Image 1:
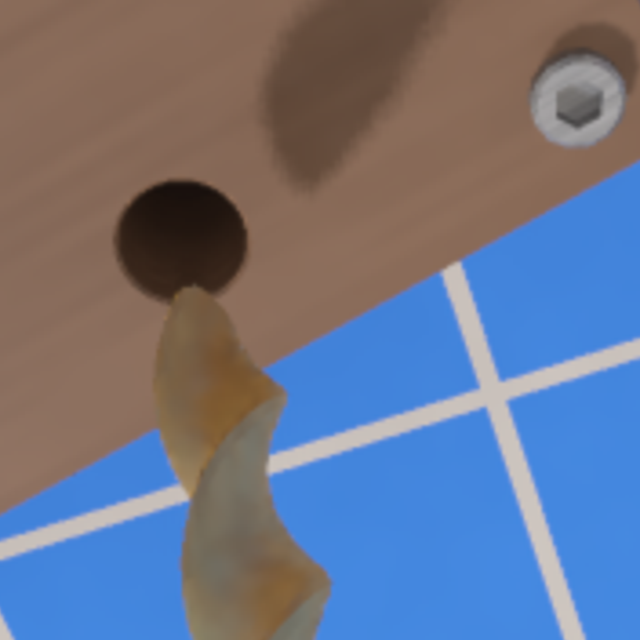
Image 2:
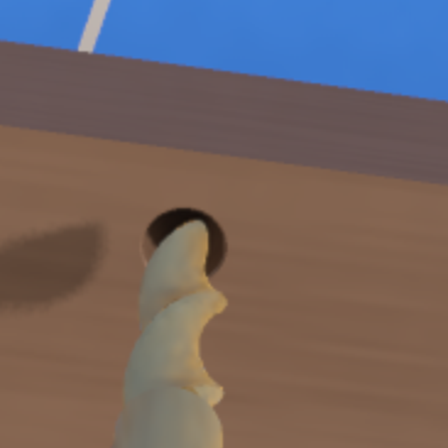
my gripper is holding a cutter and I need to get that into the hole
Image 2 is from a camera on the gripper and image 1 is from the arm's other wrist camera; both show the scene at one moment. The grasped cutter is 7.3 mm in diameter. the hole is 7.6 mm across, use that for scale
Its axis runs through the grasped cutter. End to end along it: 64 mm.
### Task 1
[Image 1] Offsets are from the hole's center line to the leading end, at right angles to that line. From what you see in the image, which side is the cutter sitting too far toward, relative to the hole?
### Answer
The right
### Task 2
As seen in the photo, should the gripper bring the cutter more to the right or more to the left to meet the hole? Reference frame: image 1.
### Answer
It should bring it more to the left.
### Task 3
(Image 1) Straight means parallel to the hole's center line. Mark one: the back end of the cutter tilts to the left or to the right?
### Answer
right
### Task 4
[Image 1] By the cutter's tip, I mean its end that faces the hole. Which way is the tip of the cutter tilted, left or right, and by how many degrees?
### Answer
Left, 5.2 degrees
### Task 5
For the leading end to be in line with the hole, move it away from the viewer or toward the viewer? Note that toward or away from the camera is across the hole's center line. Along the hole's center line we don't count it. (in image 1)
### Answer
Toward
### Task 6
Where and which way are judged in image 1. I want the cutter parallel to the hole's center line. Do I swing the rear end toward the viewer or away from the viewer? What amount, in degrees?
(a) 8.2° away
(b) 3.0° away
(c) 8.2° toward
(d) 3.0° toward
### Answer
d
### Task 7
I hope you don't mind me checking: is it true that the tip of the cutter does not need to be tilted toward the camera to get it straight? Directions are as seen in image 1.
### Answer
Yes
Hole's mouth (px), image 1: [182, 242]
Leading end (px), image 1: [209, 339]
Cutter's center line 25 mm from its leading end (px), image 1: [256, 584]
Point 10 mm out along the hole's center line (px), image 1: [181, 314]
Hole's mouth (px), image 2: [183, 247]
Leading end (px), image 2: [186, 258]
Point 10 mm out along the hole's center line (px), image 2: [183, 295]
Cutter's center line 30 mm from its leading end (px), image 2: [172, 398]
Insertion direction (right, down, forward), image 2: [0.02, -0.47, 0.88]
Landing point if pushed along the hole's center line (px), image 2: [186, 219]
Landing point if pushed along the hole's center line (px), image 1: [209, 279]
